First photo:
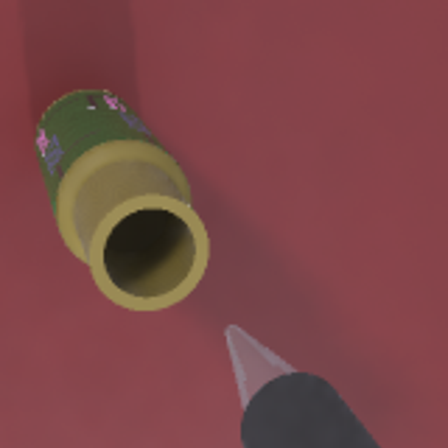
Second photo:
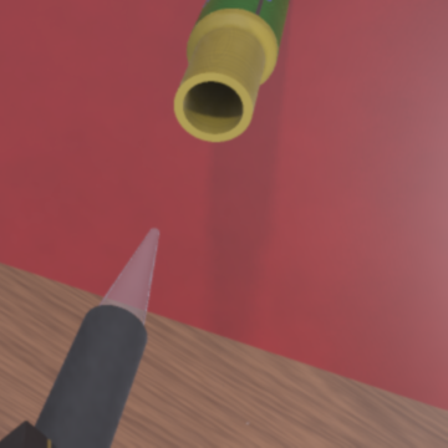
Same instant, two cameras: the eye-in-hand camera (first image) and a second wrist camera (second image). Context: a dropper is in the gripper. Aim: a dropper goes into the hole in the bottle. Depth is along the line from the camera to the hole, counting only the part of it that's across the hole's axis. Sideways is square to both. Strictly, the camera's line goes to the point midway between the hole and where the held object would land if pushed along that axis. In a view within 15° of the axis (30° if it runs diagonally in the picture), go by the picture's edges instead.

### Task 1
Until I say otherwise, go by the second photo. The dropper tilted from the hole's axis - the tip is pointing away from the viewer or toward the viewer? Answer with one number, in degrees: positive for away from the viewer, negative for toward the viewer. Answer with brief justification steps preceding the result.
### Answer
If it were straight, the dropper would be seen about 39° from end-on
It's seen about 39° from end-on
Its back end leans 39 - 39 = 0°
So: 0
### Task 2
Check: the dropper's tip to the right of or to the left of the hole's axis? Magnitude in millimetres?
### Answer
Left, 3.8 mm
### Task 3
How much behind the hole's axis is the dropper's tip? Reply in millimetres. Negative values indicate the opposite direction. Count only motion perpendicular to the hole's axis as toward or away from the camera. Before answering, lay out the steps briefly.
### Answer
The second photo: tip at [154, 231], hole at [212, 108]
The first photo: tip at [232, 331], hole at [150, 253]
Let g be the gap along the axis, d the offset away from the second photo's camera, and s the offset to the right in the second photo
s ≈ -3.8 mm
In the second photo it looks 34.2 mm out along the axis: 0.49 g + 0.87 d + 0.01 s = 34.2
In the first photo it looks 17.6 mm out along the axis: 0.3 g - 0.77 d - 0.56 s = 17.6
Solving: g = 62.4 mm, d = 4.2 mm
So: 4.2
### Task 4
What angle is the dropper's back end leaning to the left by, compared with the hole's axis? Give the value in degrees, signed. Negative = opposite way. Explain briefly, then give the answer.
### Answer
Tip at [154, 231]
50 mm back along its center line: [97, 374]
If it were straight, that would be at [101, 378]
The difference has a component of 5.1 px to the left
At about 5.0 px/mm, that's 5.1 / 5.0 = 1.0 mm
Its back end leans asin(1.0 / 50) = 1° that way, so its tip points to the right
So: 1
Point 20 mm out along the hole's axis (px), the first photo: [164, 280]
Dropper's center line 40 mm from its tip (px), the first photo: [298, 433]
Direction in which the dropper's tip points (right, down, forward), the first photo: [-0.34, -0.12, 0.93]
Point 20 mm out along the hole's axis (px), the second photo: [202, 139]
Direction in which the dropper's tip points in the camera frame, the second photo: [0.34, -0.49, 0.80]
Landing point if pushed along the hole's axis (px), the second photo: [197, 114]
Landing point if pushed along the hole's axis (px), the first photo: [171, 235]
